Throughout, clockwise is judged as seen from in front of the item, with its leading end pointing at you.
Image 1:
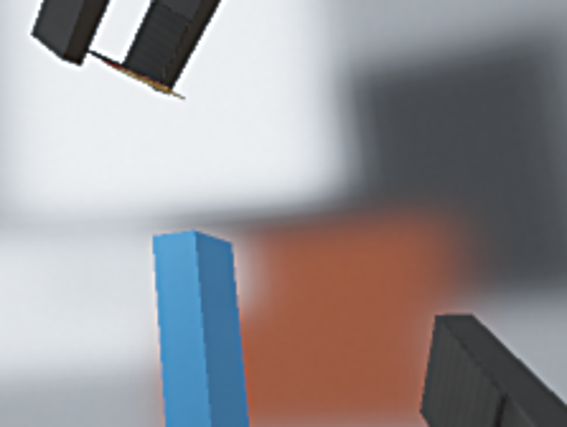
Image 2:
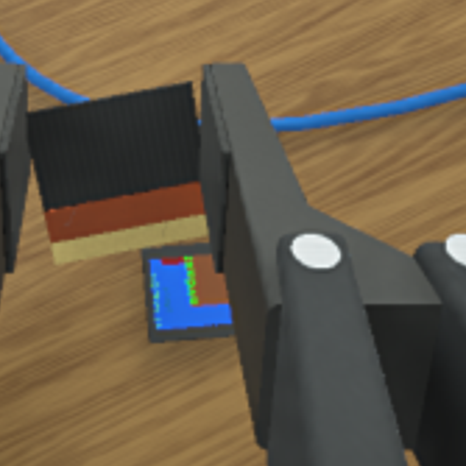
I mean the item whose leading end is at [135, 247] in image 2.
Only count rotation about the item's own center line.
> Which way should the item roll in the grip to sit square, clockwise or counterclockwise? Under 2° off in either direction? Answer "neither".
counterclockwise

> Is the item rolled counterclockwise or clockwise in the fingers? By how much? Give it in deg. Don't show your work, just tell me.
clockwise, 4°
